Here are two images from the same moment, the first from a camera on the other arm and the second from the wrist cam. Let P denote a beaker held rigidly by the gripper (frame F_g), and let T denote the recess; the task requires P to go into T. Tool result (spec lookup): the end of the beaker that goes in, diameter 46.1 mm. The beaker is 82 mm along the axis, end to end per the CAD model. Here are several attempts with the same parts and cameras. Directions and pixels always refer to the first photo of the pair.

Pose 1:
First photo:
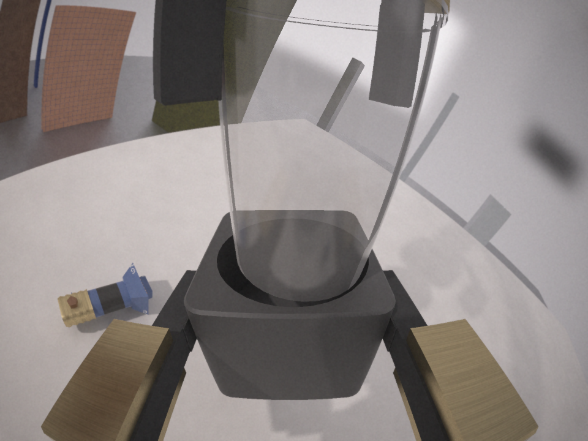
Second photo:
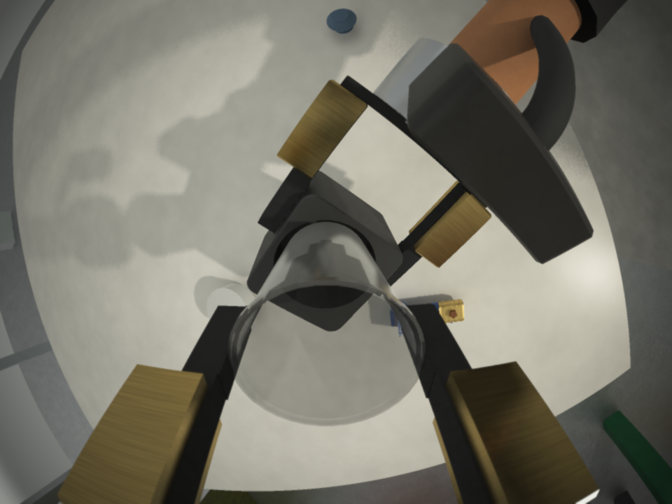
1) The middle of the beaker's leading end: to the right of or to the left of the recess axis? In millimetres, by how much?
right, 2.8 mm

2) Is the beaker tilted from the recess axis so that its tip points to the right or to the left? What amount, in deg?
left, 4.6 degrees
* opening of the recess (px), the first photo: (292,252)
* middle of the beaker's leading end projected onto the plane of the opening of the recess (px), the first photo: (300,259)

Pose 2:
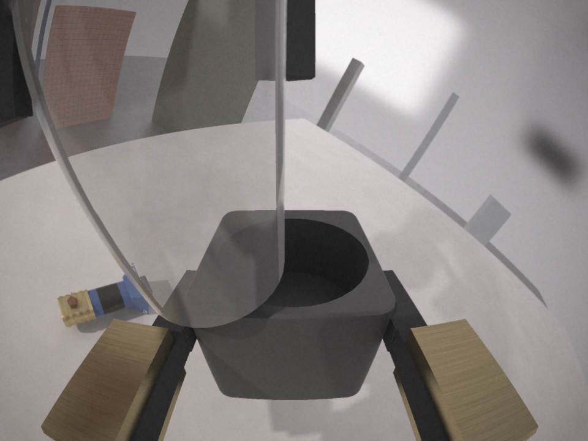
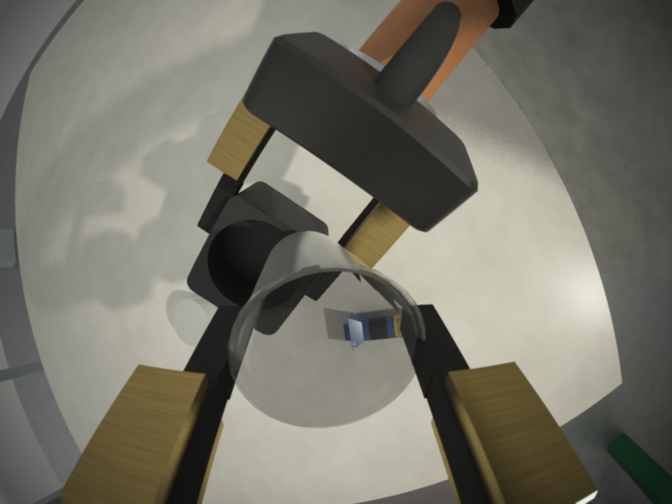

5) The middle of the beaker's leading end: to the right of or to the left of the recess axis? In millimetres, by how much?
left, 28.6 mm

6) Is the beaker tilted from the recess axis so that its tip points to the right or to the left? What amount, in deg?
right, 4.8 degrees
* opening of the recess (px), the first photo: (292,252)
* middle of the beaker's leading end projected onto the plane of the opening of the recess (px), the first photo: (215,284)

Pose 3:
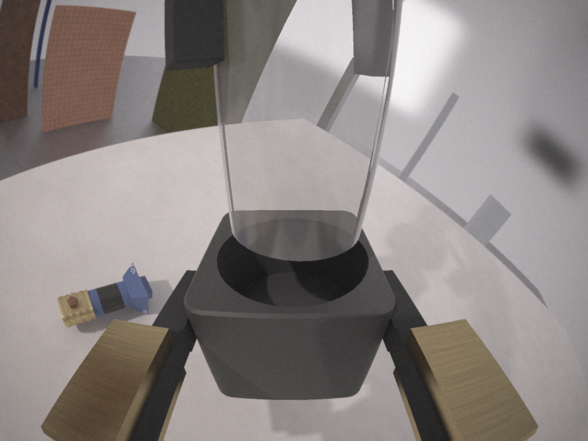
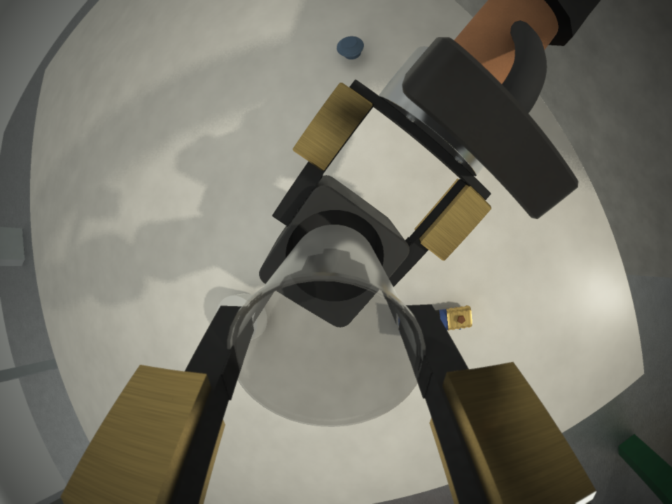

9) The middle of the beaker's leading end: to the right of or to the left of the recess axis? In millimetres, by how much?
right, 1.0 mm

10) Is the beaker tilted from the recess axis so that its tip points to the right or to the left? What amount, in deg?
left, 2.3 degrees
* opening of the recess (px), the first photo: (292,252)
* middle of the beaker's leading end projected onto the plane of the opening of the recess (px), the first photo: (295,252)

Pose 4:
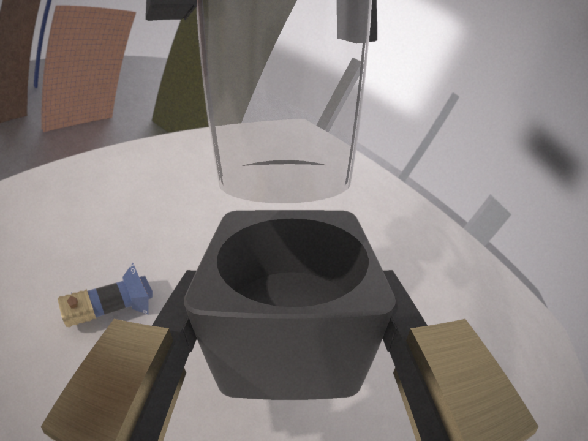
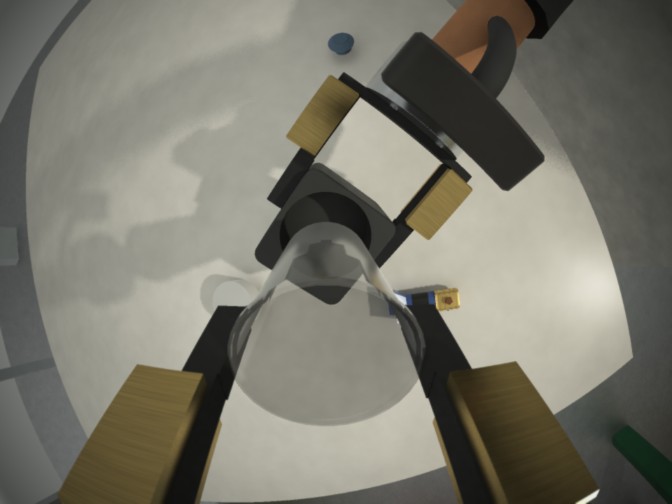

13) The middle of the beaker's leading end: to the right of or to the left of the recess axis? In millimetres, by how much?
left, 3.0 mm

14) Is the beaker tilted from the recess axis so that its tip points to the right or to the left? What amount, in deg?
0.0 degrees
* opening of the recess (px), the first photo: (292,252)
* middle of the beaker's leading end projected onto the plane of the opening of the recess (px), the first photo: (285,246)

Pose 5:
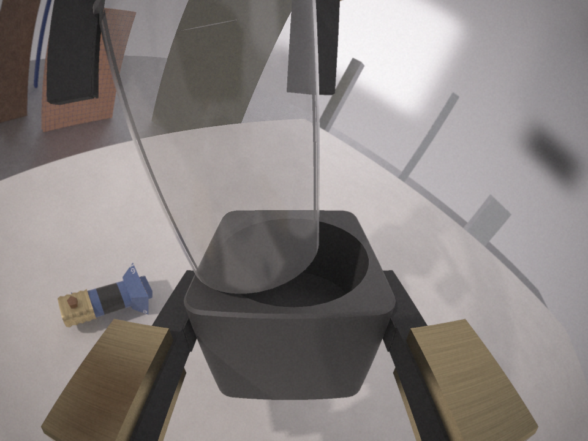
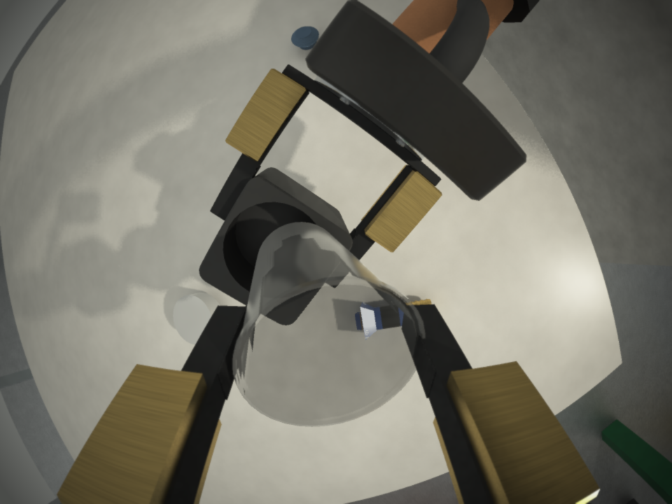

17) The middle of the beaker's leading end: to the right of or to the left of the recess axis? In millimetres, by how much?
left, 14.4 mm

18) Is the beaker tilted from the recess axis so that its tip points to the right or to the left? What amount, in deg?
right, 7.2 degrees
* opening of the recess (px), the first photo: (292,252)
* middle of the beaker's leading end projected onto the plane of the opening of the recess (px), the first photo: (254,260)
